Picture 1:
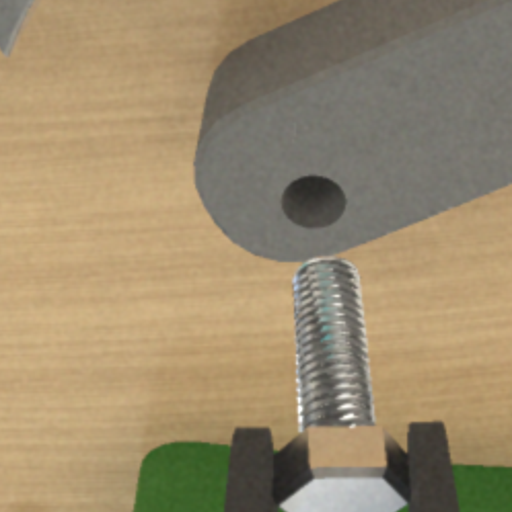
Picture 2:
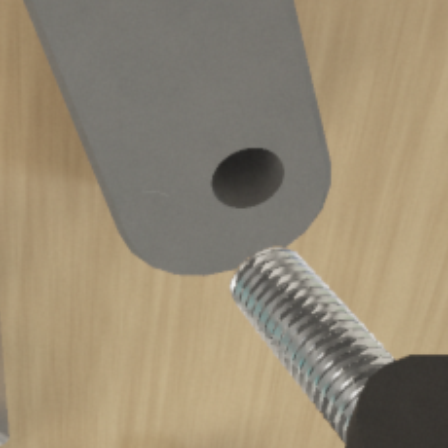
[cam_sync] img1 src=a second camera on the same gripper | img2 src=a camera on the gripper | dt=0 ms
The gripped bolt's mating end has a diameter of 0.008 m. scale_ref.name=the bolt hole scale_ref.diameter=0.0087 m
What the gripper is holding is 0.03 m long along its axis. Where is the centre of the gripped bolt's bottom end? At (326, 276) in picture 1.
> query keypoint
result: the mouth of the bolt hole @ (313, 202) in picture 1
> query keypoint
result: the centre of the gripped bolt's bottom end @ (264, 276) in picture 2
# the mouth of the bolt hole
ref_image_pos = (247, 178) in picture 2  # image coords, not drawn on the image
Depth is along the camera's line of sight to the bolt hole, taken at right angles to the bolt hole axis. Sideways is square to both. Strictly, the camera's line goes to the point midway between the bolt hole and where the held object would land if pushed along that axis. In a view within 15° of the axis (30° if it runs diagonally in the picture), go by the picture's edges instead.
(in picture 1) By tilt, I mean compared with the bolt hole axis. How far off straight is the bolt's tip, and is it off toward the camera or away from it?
12°, toward the camera
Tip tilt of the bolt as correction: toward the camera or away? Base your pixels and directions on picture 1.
As correction, the tip should be tilted 12° away from the camera.
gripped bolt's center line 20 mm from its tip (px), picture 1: (337, 421)
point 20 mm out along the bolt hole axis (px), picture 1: (313, 296)
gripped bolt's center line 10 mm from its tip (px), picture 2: (316, 337)
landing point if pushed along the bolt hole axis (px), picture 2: (214, 166)
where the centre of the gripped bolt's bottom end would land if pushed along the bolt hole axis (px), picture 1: (325, 174)
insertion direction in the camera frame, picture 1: [-0.06, -0.42, 0.91]
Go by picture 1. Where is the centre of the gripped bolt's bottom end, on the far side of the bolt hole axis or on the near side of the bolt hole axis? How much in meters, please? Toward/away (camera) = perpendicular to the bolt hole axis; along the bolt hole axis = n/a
near side, 0.004 m
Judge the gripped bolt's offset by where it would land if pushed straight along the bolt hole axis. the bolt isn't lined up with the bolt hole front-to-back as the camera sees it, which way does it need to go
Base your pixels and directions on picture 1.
back, away from the camera
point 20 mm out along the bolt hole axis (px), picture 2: (298, 280)
